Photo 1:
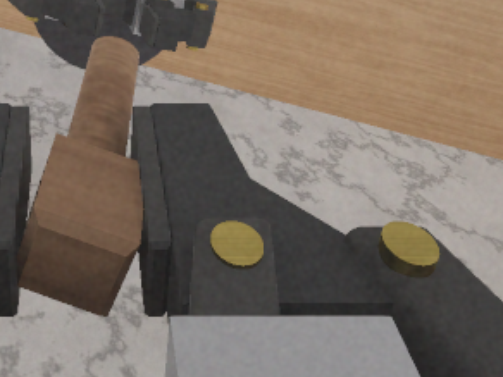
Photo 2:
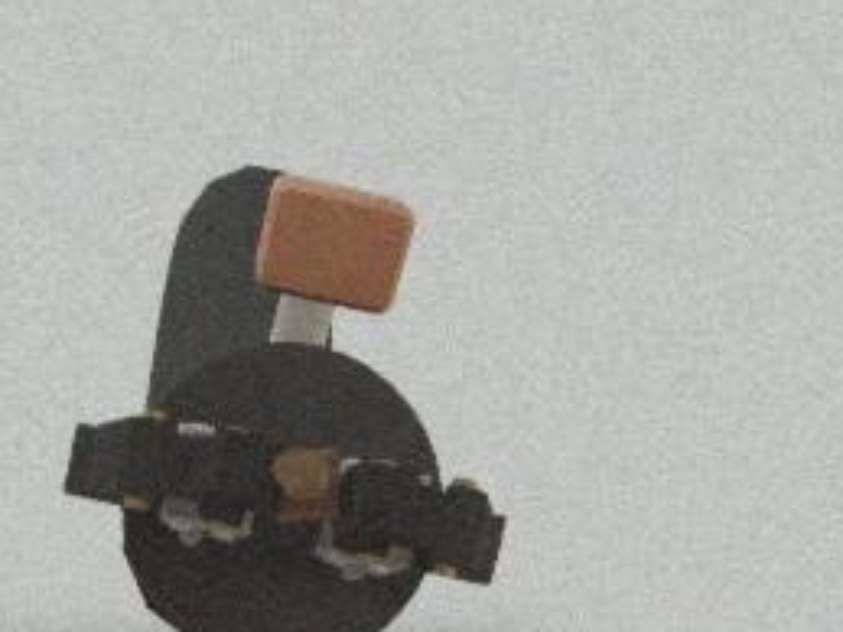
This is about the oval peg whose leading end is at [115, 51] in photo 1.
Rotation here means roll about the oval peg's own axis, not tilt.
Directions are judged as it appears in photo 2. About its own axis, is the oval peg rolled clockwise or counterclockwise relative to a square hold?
Counterclockwise
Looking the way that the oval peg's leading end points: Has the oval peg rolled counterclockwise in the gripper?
No
